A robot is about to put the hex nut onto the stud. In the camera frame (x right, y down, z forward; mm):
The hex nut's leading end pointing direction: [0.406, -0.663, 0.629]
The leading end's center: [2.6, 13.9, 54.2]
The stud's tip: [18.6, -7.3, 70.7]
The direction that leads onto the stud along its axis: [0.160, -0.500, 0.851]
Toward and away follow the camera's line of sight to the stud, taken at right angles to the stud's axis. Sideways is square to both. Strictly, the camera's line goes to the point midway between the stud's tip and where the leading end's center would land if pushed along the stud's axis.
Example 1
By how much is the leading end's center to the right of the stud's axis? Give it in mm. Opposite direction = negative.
-12.4
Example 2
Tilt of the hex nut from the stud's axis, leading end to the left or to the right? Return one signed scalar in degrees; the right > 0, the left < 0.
16
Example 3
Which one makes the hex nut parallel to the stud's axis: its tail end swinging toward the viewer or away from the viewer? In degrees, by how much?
14° toward
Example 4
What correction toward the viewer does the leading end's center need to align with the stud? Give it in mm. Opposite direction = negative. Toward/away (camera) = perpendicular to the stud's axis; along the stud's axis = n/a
9.2
